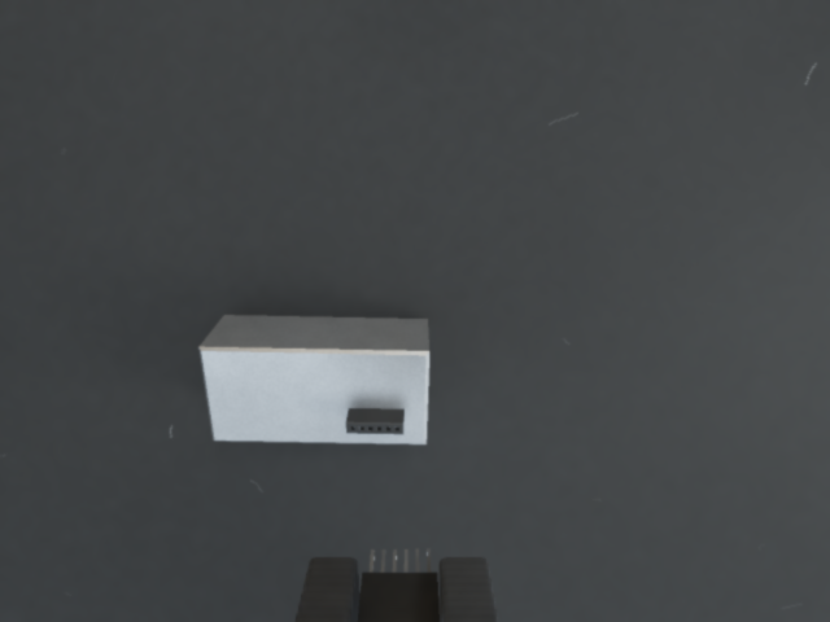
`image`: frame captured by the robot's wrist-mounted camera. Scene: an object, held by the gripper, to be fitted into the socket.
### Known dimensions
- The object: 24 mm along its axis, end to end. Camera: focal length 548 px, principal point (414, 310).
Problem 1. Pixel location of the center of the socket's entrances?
(374, 429)
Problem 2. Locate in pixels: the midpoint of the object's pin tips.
(400, 550)
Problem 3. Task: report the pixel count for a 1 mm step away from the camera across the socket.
2.9
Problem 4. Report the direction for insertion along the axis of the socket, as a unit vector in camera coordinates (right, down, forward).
[0.00, -0.40, 0.92]
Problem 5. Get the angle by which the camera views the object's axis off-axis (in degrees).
53
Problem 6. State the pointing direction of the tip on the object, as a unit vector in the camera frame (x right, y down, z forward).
[0.00, -0.49, 0.87]
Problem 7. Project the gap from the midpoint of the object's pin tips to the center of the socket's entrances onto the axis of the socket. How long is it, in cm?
3.82 cm
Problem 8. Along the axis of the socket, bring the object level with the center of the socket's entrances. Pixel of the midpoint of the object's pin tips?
(403, 445)
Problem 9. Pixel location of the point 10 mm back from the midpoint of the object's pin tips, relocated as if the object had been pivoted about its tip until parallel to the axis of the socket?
(399, 588)
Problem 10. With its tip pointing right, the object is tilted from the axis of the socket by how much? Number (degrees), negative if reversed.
0
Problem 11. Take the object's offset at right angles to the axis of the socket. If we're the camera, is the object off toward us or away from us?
away from us
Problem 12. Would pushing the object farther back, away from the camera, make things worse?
Yes
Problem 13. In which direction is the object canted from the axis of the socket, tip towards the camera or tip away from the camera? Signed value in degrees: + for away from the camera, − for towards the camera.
-6
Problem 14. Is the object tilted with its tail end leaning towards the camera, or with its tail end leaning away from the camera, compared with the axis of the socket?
Away
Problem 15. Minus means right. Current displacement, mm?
-8.7 mm
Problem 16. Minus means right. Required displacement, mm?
8.7 mm
